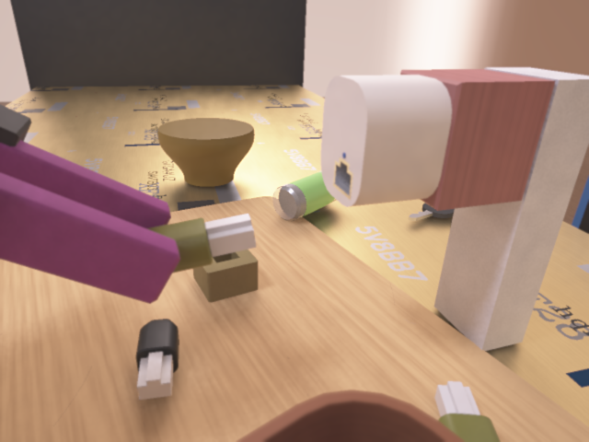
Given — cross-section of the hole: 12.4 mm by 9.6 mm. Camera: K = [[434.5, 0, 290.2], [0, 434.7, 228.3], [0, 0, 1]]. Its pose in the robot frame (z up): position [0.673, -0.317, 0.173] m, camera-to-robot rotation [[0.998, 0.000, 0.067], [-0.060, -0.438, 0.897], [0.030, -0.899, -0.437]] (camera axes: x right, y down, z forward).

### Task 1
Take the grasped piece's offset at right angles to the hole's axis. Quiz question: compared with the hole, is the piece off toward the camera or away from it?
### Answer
Away from it
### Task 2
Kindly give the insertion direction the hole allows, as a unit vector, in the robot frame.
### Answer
[0.97, 0.26, 0.00]
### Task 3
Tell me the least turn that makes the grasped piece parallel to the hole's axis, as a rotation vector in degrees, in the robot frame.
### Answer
[-2, 8, 4]
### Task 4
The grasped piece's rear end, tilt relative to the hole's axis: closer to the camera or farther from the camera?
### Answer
farther
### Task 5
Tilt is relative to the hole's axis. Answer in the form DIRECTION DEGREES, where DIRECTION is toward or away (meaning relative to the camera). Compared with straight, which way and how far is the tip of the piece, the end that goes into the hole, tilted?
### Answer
toward 7
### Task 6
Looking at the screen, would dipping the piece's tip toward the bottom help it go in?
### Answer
Yes
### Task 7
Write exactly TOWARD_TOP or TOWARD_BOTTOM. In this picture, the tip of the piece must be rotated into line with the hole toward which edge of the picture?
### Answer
TOWARD_BOTTOM
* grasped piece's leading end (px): (252,230)
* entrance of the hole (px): (342,179)
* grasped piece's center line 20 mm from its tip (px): (193,243)
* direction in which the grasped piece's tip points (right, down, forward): [0.96, -0.21, 0.17]
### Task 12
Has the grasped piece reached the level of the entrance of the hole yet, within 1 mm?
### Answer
no
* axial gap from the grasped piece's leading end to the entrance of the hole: 32.4 mm
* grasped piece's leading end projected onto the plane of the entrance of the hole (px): (339,220)
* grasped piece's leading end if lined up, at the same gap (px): (251,187)
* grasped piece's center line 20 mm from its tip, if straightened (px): (192,237)
